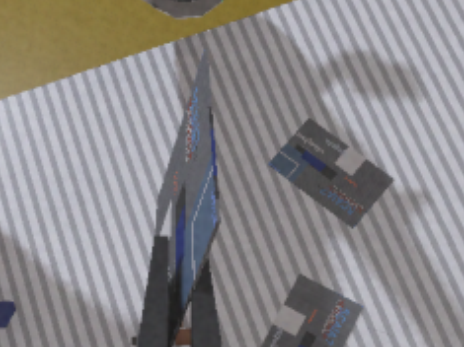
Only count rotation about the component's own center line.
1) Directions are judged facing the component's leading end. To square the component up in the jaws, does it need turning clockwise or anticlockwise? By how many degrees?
16° clockwise
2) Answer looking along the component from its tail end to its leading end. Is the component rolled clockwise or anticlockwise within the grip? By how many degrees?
16° clockwise
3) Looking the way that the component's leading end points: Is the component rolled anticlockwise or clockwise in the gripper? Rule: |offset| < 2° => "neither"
clockwise
